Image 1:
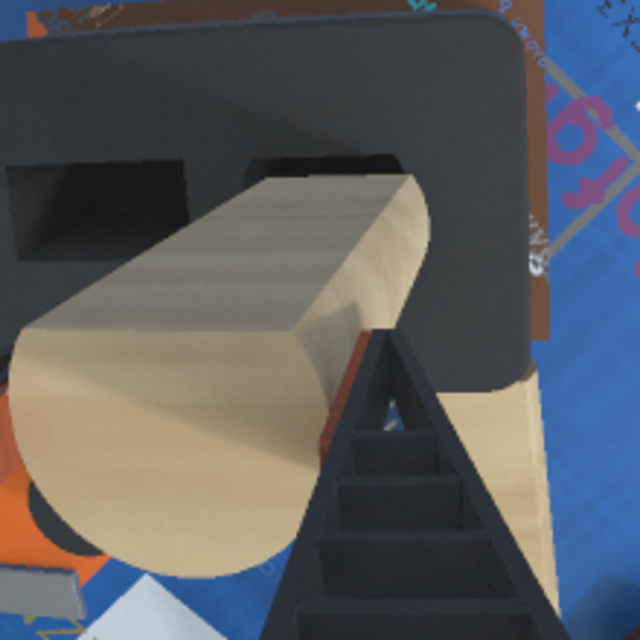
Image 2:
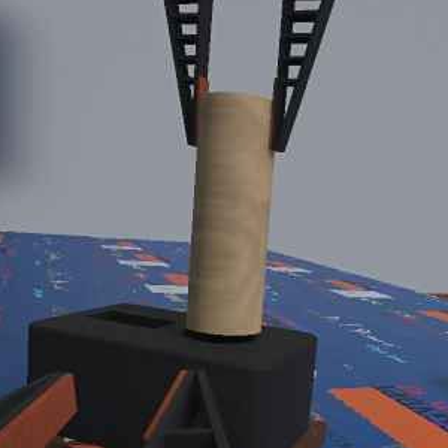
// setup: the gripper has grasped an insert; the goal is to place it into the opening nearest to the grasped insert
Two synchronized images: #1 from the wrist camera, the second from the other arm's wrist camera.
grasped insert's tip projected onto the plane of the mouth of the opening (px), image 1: (343, 221)
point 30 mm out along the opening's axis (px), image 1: (296, 243)

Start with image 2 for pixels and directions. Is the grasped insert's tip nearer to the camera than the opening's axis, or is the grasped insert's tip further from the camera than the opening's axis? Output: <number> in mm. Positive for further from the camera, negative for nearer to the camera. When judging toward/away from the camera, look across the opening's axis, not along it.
-4

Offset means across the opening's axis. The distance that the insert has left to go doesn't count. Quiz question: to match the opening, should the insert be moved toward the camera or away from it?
Away from it
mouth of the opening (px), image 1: (325, 206)

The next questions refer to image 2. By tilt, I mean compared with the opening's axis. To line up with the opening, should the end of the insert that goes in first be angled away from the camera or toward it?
away

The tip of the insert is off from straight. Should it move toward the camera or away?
away
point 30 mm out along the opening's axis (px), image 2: (223, 272)
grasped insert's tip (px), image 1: (340, 226)
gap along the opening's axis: 4 mm
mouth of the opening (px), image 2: (219, 334)

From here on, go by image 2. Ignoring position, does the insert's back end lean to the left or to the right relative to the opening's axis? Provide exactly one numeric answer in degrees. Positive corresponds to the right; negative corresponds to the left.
0
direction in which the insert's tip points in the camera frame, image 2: [-0.08, 0.99, 0.11]
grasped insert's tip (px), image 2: (223, 328)
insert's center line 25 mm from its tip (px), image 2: (227, 275)

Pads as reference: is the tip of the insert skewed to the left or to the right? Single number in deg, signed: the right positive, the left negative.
1
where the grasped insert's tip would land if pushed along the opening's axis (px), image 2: (223, 337)

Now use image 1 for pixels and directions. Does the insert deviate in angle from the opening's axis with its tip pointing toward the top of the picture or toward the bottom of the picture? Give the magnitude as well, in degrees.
2° down

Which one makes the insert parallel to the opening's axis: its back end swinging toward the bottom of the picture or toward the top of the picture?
down
